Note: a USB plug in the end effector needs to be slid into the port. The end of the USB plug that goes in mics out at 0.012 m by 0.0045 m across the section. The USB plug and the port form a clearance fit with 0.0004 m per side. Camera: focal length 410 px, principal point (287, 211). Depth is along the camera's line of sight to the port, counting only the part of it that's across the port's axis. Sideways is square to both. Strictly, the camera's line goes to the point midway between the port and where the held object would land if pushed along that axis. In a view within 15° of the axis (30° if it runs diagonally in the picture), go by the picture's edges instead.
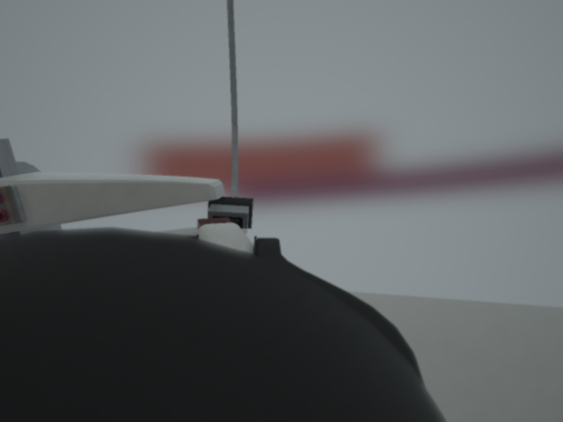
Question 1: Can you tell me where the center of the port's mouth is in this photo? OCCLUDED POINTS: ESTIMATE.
(227, 222)
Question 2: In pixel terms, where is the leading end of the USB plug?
(213, 223)
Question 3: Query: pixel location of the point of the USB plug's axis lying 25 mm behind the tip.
(226, 245)
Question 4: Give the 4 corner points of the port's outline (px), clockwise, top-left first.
(212, 215), (243, 217), (242, 229), (211, 227)
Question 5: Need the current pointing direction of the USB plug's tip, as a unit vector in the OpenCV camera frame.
[-0.34, -0.27, 0.90]
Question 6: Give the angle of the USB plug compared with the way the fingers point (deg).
17°
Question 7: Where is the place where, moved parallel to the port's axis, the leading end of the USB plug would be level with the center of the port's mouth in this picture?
(215, 217)
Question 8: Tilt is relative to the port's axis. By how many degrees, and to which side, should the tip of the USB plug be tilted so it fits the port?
17° to the right
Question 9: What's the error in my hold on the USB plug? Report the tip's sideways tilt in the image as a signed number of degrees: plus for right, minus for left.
-17°
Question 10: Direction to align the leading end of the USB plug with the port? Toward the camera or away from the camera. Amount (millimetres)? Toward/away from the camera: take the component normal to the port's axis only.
away, 0.5 mm
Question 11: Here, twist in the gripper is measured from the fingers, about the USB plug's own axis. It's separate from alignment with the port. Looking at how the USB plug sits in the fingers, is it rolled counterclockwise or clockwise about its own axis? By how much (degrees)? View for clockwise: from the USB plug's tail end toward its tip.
0°
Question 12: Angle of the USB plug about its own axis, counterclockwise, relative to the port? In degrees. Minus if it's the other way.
1
